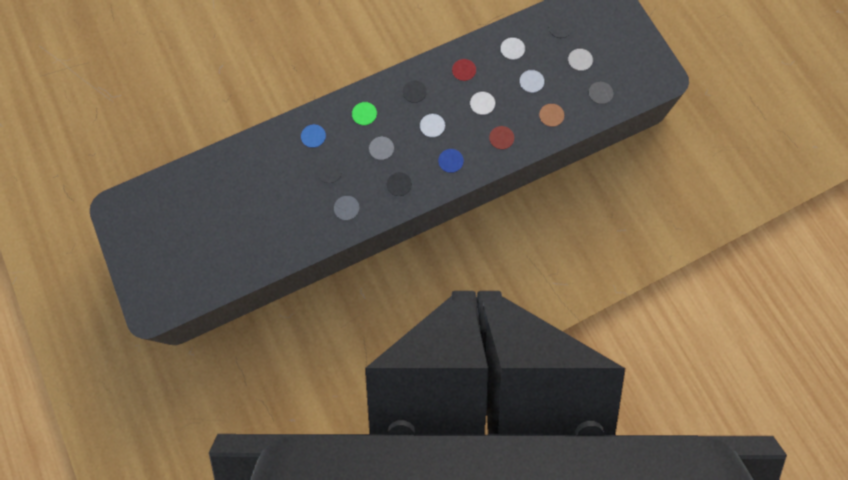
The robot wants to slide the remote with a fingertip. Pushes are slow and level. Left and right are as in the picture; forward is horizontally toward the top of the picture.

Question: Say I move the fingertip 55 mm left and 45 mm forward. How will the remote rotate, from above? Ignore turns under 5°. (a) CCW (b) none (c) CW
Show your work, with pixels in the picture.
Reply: The push goes from [475, 313] to [285, 160].
In the picture, it goes mostly left.
The center of mass is at [396, 155].
The push's line passes below the center of mass.
Pushing left, below the center of mass, turns it clockwise.
Answer: c

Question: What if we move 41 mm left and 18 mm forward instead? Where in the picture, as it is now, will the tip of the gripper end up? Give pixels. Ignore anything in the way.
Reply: [329, 250]

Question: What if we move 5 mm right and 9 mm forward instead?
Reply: [491, 279]

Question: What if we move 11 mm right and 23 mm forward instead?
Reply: [512, 233]

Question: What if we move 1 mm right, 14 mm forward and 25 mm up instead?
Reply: [486, 239]
